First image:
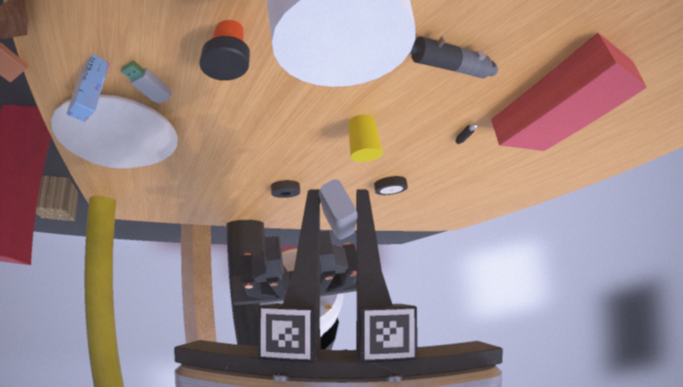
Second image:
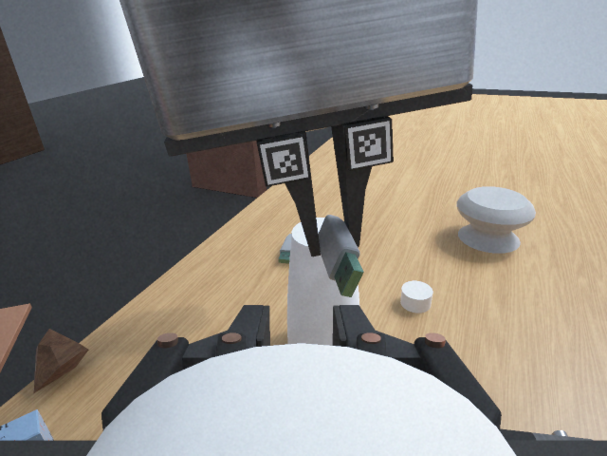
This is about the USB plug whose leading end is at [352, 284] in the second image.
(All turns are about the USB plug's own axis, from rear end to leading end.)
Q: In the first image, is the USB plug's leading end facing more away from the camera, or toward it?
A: away

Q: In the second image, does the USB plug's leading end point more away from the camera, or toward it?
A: toward

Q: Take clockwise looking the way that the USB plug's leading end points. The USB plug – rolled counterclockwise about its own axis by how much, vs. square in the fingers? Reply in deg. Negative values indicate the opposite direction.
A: +28
